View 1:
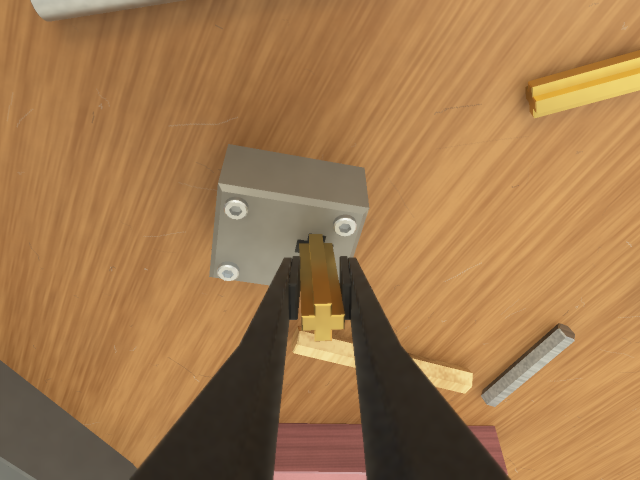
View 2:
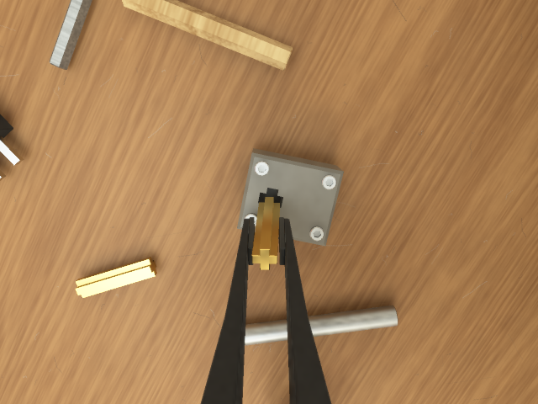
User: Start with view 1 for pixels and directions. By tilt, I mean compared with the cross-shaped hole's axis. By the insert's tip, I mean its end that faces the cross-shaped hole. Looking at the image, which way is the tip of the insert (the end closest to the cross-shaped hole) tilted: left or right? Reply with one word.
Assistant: left

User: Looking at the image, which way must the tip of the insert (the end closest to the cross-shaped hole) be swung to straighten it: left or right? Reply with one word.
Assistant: right

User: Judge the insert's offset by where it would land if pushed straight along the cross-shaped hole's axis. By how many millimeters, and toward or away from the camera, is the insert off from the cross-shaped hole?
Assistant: 2 mm toward the camera.

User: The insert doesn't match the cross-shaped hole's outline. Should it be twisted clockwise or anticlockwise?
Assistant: clockwise

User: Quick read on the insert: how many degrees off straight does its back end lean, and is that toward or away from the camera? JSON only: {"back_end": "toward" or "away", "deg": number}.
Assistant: {"back_end": "toward", "deg": 17}

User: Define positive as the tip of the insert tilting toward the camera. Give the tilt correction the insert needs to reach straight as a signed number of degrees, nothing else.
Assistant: 17
